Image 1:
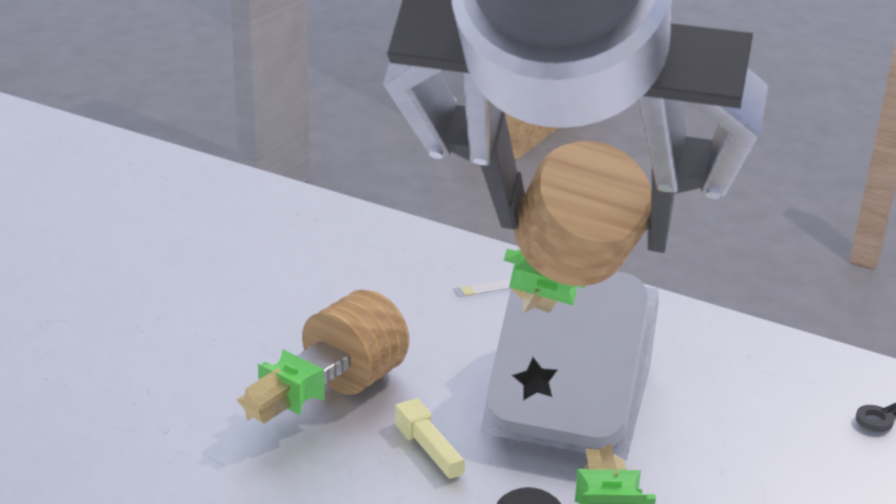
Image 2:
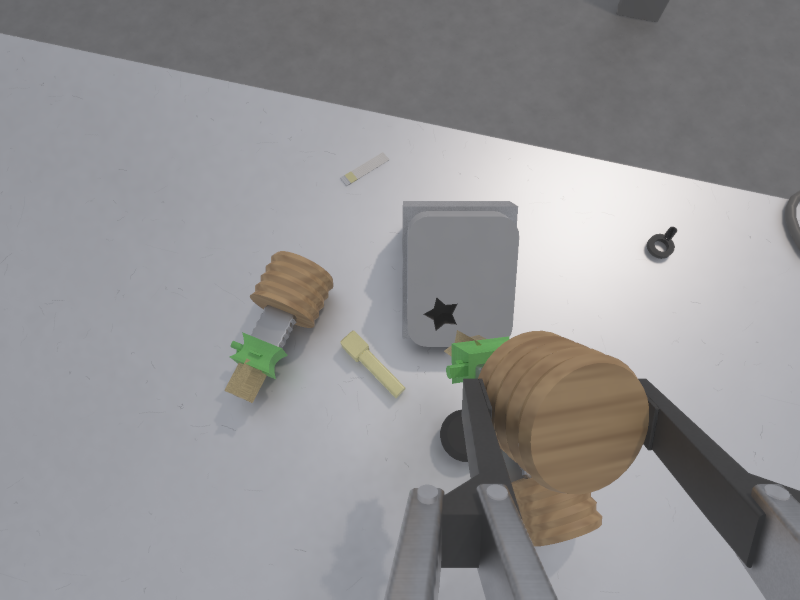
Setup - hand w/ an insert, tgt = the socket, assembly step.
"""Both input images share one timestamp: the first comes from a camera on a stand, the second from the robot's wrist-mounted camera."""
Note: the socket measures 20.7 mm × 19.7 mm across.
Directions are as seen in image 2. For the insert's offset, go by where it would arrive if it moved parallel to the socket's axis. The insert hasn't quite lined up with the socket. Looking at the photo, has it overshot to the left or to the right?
It has overshot to the right.
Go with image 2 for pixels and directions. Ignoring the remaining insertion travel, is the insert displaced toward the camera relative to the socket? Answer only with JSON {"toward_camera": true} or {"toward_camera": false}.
{"toward_camera": true}
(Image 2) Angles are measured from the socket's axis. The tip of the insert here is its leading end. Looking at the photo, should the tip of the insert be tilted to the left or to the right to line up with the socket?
To the right.
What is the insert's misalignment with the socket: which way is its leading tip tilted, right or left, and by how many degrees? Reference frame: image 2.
Left, 19 degrees
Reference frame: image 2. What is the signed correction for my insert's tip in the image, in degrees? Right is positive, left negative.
19°
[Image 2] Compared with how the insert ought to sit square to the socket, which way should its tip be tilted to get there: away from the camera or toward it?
Toward it
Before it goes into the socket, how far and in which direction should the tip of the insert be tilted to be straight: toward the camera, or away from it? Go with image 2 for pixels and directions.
3° toward the camera
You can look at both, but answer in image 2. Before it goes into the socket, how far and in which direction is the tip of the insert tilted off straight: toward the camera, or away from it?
3° away from the camera
